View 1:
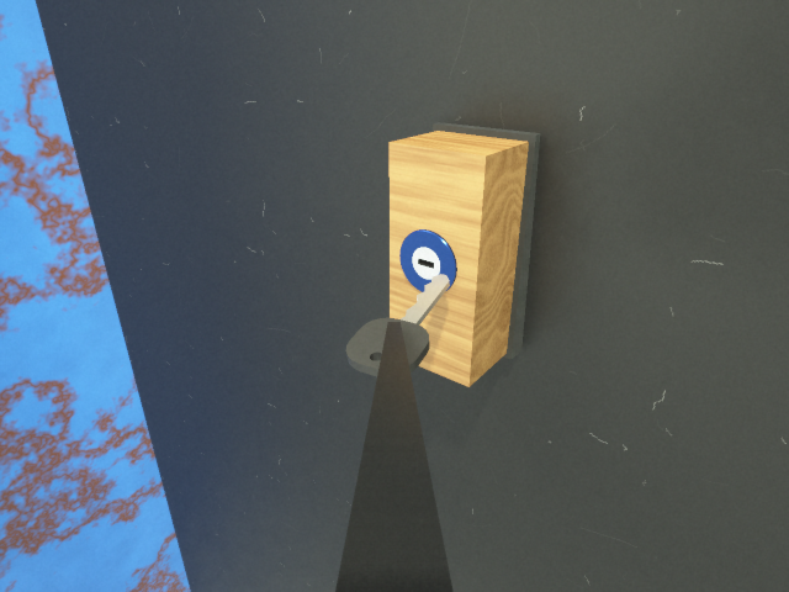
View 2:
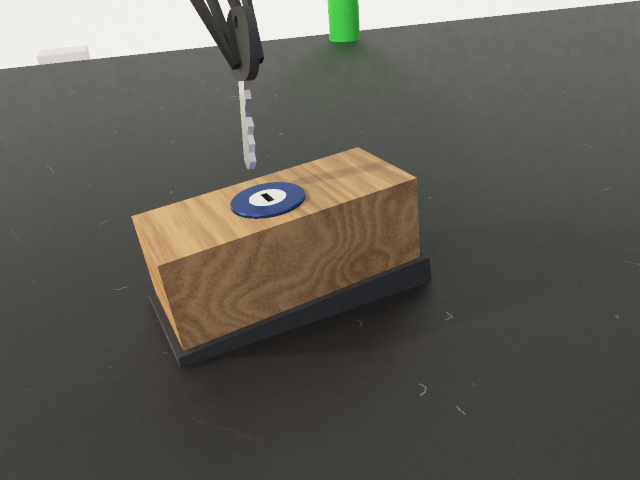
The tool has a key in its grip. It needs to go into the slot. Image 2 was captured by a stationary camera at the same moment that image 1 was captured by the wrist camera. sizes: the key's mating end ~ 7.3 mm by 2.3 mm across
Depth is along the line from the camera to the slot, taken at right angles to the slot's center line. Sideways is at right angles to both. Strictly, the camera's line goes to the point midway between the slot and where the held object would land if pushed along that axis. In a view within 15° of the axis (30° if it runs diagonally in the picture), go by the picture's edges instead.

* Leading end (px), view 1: (443, 277)
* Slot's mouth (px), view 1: (426, 263)
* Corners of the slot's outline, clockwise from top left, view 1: (418, 258), (434, 262), (434, 268), (418, 264)
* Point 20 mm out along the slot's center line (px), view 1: (394, 280)
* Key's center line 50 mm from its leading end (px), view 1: (376, 361)
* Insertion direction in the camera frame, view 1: [0.61, -0.34, 0.71]
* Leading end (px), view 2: (250, 168)
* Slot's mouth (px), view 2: (267, 197)
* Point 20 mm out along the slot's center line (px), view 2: (257, 143)
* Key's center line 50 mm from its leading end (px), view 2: (240, 21)
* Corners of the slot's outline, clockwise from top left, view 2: (260, 194), (266, 192), (275, 200), (268, 202)
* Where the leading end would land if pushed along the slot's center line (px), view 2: (254, 186)
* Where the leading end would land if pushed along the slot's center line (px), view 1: (453, 271)
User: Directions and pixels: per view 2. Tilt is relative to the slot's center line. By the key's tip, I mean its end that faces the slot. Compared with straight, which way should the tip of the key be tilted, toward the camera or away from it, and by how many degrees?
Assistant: Away from the camera, 12°
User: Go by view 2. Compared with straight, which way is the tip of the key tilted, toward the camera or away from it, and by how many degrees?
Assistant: Toward the camera, 12°
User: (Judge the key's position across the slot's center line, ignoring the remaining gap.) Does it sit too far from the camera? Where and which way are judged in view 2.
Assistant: Yes.
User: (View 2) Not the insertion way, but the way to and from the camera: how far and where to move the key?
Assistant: 12.1 mm closer to the camera
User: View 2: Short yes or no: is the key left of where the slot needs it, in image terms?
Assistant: Yes
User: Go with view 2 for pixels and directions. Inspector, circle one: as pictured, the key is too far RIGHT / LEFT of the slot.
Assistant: Left
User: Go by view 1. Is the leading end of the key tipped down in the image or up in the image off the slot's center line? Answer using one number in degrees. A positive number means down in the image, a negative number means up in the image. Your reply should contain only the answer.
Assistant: -13
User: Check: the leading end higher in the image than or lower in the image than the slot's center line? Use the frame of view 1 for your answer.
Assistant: Lower
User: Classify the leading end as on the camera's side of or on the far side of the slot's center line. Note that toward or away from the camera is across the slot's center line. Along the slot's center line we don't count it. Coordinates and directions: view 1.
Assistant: Camera's side
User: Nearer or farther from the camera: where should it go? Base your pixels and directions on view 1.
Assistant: farther
